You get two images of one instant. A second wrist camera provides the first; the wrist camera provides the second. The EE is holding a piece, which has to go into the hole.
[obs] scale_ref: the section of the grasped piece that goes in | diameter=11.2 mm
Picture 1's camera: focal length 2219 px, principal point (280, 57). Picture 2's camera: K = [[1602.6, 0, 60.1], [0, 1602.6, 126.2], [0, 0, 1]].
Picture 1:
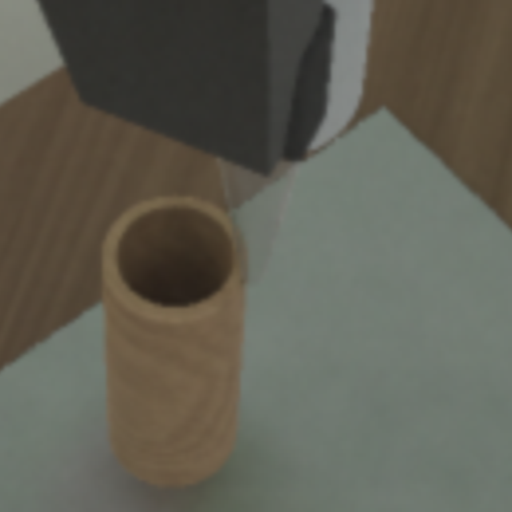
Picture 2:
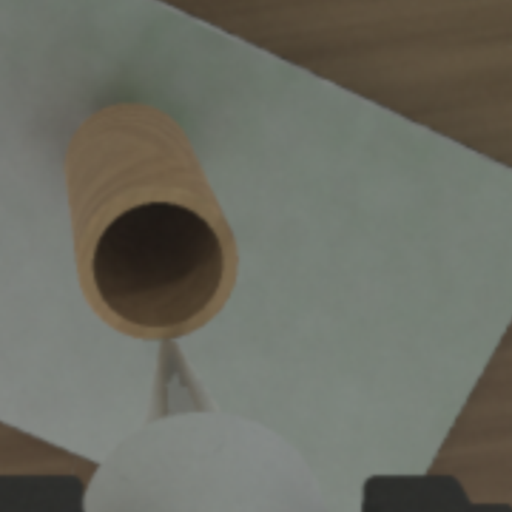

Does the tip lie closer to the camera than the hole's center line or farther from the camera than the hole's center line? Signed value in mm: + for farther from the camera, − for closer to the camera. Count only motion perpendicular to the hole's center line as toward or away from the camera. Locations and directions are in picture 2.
8
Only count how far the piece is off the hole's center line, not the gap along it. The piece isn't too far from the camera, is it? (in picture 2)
Yes, it is.
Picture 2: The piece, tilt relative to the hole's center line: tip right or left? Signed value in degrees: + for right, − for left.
2
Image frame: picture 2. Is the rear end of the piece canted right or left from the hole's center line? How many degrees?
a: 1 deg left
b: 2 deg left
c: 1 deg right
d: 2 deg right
b
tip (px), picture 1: (253, 276)
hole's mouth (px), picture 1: (175, 255)
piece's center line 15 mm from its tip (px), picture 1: (257, 202)
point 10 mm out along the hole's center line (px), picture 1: (176, 204)
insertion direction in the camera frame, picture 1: [-0.05, 0.59, 0.81]
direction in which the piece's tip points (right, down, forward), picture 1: [-0.04, 0.57, 0.82]
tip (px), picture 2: (169, 349)
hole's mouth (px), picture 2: (158, 265)
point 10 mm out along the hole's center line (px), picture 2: (167, 298)
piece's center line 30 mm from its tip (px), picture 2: (194, 484)
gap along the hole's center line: 0 mm
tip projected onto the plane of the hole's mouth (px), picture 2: (168, 349)
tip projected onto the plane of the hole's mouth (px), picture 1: (253, 277)
